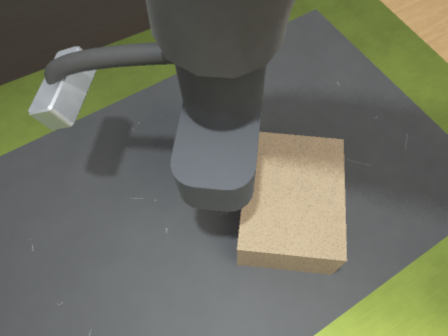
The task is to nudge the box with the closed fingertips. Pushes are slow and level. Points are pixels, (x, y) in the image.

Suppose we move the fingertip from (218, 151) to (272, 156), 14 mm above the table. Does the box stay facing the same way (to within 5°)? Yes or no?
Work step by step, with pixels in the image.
In the image, it goes mostly right.
The center of mass is at (290, 202). Projected to the push's height, it's at (288, 207).
The push's line passes above the center of mass.
Pushing right, above the center of mass, turns it clockwise.
Answer: No
